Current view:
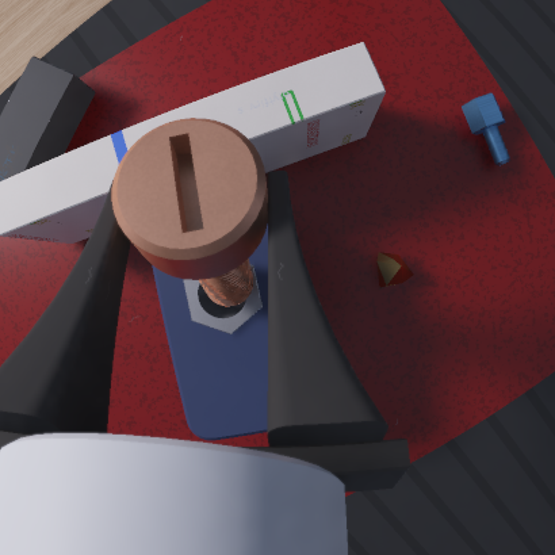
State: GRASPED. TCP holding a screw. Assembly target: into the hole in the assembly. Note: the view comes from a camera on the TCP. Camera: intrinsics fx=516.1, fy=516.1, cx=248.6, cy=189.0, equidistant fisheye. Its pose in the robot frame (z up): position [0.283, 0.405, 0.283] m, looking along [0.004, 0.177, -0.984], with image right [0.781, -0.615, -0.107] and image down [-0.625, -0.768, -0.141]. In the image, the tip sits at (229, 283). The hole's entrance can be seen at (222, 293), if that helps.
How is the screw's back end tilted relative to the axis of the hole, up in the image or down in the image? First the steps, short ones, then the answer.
Tip at (229, 283)
50 mm back along its center line: (211, 242)
If it were straight, that would be at (205, 289)
The difference has a component of 47.8 px up in the image
At about 3.22 px/mm, that's 47.8 / 3.22 = 14.8 mm
Its back end leans asin(14.8 / 50) = 17° that way, so its tip points down in the image
Final answer: Up
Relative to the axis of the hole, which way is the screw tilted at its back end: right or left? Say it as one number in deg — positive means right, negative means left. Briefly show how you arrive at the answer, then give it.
Tip at (229, 283)
50 mm back along its center line: (211, 242)
If it were straight, that would be at (205, 289)
The difference has a component of 4.1 px right
At about 3.18 px/mm, that's 4.1 / 3.18 = 1.3 mm
Its back end leans asin(1.3 / 50) = 1° that way, so its tip points left
Final answer: +1
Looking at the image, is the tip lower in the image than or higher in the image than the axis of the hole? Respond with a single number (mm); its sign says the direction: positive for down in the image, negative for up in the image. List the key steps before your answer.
Tip at (229, 283), hole at (222, 293)
Gap along the axis ≈ 7.2 mm
Pushed straight in, it lands at (232, 282)
Its miss has a component of 11.0 px up in the image
Scale that way ≈ 2.38 px/mm
Offset = 11.0 / 2.38 = 4.6 mm
Final answer: -4.6
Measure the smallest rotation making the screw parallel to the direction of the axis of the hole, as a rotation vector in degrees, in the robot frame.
[13, -12, 0]
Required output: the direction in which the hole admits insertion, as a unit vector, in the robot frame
[0.00, 0.00, -1.00]
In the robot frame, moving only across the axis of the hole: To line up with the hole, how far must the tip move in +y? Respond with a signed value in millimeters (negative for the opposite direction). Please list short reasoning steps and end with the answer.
Move right ≈ -4.1 mm, along [0.79, -0.62, 0.00]
Move down in the image ≈ 4.6 mm, along [-0.62, -0.79, 0.00]
y: -4.1 × -0.62 + 4.6 × -0.79 = -1.1 mm
Final answer: -1.1
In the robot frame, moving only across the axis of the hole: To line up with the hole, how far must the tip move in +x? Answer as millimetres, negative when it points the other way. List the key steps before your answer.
Move right ≈ -4.1 mm, along [0.79, -0.62, 0.00]
Move down in the image ≈ 4.6 mm, along [-0.62, -0.79, 0.00]
x: -4.1 × 0.79 + 4.6 × -0.62 = -6.1 mm
Final answer: -6.1
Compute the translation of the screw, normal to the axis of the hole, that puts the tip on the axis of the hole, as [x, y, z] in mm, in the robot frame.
[-6.1, -1.1, 0.0]
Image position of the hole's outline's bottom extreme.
(222, 318)
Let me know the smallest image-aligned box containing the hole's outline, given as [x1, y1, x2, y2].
[197, 268, 247, 318]
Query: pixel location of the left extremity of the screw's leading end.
(207, 283)
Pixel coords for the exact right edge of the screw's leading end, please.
(251, 283)
